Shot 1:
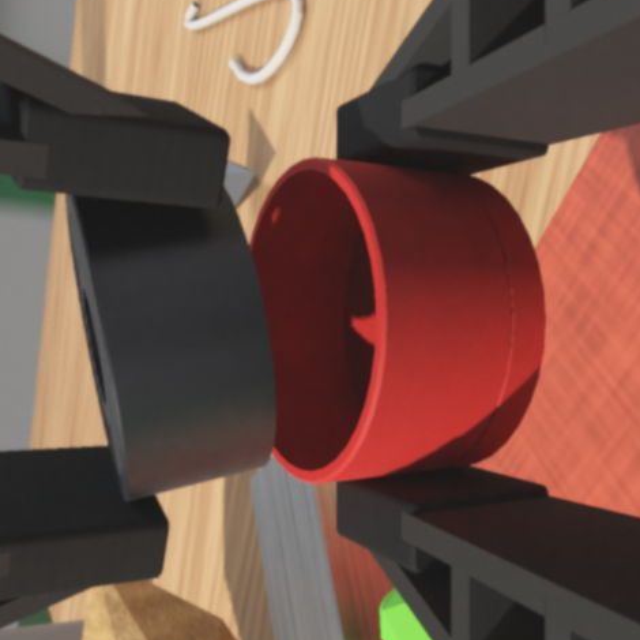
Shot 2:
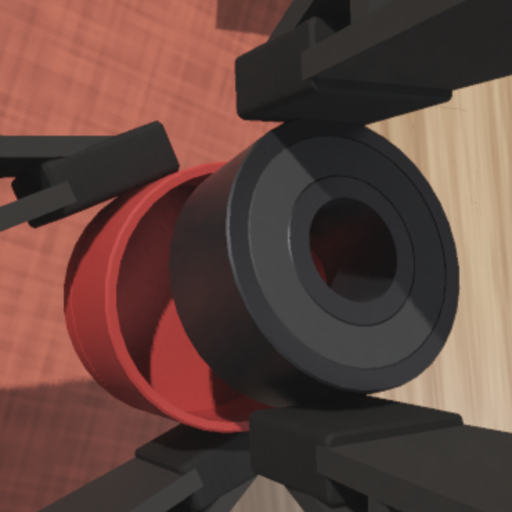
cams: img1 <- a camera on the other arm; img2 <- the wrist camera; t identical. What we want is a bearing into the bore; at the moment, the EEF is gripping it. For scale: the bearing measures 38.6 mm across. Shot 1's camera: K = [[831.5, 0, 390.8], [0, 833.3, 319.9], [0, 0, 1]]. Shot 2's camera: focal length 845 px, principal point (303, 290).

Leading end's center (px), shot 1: (230, 322)
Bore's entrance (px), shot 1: (300, 320)
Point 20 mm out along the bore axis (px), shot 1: (146, 320)
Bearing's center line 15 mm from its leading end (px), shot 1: (111, 343)
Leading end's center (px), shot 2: (287, 280)
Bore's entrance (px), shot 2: (238, 296)
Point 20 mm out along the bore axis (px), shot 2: (303, 294)
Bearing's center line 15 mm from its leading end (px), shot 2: (345, 253)
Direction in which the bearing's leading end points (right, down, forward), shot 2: [-0.55, 0.24, 0.80]
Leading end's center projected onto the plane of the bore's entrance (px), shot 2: (263, 281)
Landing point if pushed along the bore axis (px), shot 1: (284, 322)

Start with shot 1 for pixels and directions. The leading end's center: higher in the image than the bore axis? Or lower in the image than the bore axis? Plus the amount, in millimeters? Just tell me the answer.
0 mm

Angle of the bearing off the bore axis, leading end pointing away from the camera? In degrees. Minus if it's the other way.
-9

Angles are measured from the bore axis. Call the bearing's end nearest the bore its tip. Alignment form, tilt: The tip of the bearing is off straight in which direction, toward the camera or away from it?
The tip is off straight by 9° toward the camera.

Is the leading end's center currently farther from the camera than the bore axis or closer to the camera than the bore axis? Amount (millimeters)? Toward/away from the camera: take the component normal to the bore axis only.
Farther, 5 mm

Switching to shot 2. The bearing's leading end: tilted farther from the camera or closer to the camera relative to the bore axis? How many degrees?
Closer, 4 degrees

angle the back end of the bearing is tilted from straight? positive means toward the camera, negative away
-4°
